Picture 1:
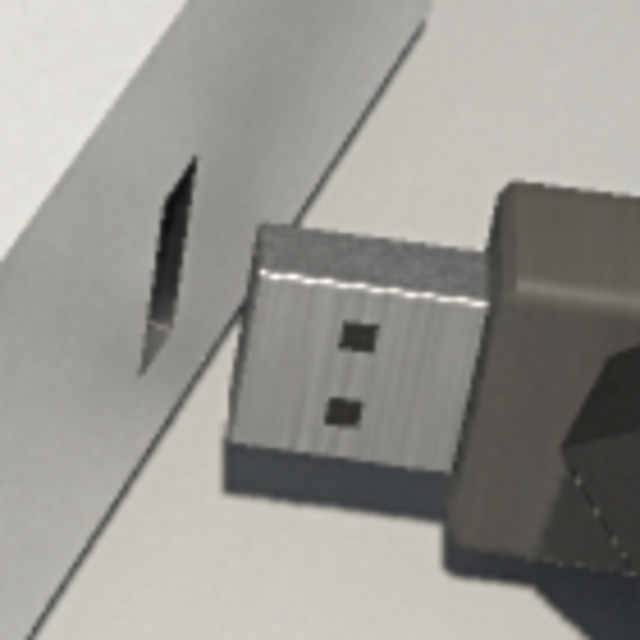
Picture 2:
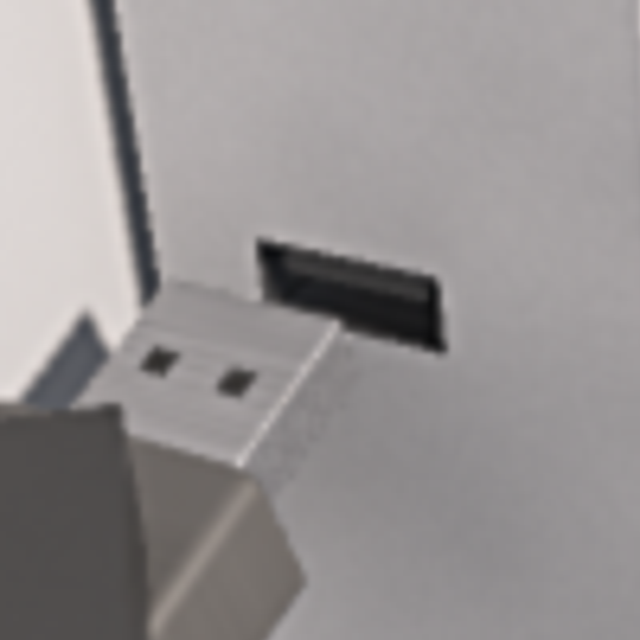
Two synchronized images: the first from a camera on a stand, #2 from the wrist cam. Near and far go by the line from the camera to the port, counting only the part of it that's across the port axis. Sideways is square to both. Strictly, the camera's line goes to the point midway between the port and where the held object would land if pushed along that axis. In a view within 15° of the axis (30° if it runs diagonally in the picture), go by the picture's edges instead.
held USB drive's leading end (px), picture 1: x=242, y=332
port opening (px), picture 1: x=168, y=267
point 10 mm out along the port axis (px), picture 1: x=348, y=329
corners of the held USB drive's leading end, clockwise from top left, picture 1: x=258, y=218, x=256, y=273, x=226, y=444, x=228, y=389
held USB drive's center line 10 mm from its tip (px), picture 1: x=434, y=358
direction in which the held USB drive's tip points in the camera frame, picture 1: [-0.98, -0.12, 0.16]
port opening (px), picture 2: x=349, y=295
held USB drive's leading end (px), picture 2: x=264, y=323
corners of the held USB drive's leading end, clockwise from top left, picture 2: x=166, y=275, x=341, y=318, x=365, y=373, x=193, y=328
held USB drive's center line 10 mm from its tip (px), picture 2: x=169, y=457
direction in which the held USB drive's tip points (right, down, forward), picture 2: [0.55, -0.74, 0.38]
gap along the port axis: 4.5 mm
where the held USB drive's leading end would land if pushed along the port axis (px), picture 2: x=311, y=286
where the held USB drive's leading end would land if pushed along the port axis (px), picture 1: x=163, y=304
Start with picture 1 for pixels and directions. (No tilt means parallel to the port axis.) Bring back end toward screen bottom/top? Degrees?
Toward screen bottom, 11.7°
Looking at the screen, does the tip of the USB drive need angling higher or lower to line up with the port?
Higher
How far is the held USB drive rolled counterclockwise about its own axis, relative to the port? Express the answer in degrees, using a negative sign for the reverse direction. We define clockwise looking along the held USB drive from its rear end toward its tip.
0.0
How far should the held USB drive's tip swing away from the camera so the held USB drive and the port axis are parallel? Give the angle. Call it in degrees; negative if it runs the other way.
15.4
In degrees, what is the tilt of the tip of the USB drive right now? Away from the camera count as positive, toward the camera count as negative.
-15.4°
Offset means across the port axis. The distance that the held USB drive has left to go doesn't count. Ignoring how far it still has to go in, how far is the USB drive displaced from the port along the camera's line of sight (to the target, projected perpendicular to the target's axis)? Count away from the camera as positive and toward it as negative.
+1.7 mm
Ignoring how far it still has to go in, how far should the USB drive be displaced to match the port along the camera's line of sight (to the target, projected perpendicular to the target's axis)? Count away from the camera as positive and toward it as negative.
-1.7 mm
